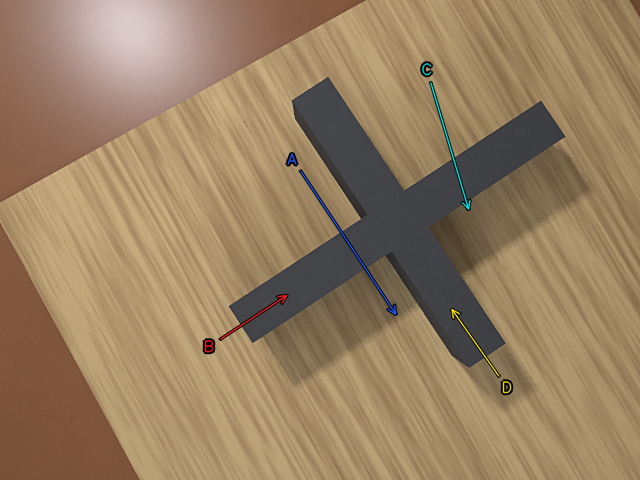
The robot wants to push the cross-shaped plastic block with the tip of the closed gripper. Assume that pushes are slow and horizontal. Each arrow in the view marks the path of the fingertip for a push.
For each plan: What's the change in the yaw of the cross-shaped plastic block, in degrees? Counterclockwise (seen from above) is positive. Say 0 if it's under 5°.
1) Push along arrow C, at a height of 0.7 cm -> -20
